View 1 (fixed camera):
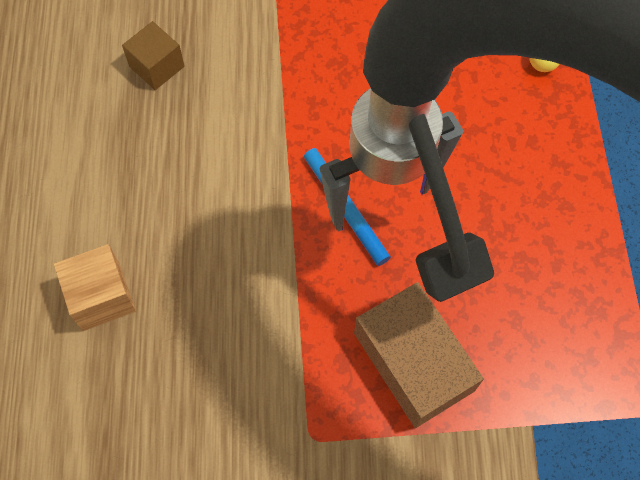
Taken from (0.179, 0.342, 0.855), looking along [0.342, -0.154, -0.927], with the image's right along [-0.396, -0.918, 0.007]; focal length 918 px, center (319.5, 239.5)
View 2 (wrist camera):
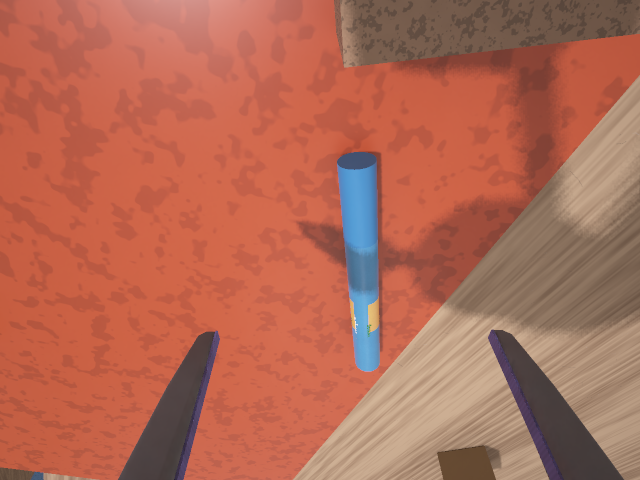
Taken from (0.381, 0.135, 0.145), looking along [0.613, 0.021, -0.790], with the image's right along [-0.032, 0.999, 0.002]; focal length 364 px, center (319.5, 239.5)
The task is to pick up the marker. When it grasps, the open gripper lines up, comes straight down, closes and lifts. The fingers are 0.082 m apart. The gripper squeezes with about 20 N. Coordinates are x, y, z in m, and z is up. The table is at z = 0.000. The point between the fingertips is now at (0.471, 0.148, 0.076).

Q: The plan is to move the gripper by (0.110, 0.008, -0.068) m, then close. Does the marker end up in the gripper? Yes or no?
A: Yes

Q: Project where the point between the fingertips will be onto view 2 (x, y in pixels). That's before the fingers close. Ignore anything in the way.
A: (343, 355)

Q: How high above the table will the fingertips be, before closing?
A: 0.008 m

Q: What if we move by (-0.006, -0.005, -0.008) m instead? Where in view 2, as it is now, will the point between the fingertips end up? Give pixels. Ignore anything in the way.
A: (338, 301)

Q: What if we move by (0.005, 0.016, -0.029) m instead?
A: (390, 280)
